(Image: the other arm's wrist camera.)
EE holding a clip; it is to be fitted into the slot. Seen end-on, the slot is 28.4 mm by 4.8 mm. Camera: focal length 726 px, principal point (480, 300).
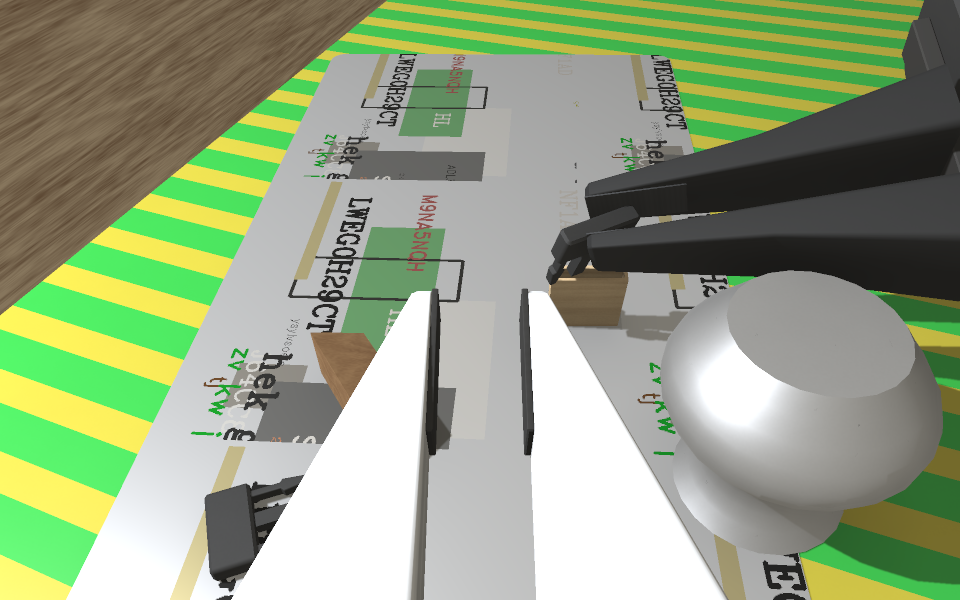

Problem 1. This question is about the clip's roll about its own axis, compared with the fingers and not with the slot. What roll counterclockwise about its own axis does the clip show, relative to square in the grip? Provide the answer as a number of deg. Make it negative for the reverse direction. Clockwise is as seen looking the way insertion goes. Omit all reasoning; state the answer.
27.6

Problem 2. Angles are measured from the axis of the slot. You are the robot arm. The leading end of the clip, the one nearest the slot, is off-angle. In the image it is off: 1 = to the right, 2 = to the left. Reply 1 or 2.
2

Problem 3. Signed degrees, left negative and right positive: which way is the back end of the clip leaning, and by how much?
+11.8°

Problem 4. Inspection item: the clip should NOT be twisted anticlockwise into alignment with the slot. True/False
True

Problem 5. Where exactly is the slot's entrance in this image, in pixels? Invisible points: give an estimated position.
(589, 273)

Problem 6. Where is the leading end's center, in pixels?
(574, 270)

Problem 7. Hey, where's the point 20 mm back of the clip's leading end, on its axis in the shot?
(588, 246)

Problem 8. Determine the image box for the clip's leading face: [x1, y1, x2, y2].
[545, 256, 602, 285]

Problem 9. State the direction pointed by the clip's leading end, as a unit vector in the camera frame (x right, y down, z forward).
[-0.15, 0.43, 0.89]

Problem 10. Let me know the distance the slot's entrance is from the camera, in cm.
29.9 cm

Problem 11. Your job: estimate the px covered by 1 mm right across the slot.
2.5

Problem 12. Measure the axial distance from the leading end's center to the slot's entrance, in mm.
1.9

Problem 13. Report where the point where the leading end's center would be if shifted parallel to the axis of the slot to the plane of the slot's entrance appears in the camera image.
(573, 273)
